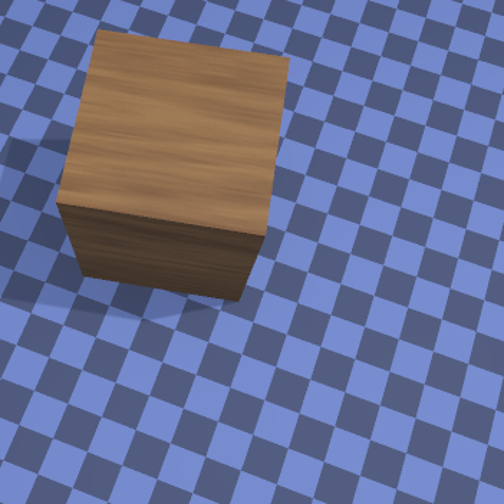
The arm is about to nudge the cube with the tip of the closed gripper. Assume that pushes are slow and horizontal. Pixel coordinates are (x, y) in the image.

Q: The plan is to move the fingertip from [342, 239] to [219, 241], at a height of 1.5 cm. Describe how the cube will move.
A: It slides, and turns clockwise by about 30° (seen from above).
